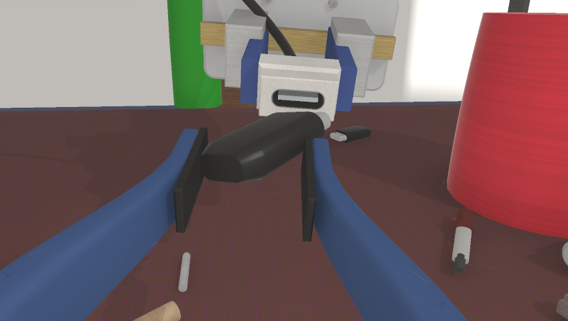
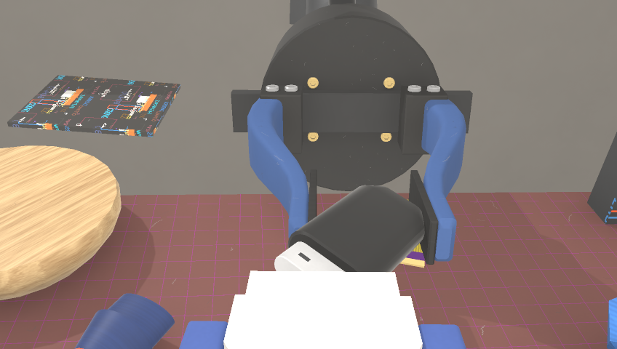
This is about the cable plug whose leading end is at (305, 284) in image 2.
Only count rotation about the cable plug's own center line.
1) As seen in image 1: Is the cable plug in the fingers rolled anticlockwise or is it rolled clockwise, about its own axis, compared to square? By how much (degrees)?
18° anticlockwise
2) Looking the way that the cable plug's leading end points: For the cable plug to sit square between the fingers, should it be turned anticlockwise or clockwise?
clockwise
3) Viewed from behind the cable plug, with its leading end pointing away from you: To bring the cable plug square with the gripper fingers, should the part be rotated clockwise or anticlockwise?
clockwise
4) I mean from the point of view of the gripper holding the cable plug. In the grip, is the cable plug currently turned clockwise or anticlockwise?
anticlockwise
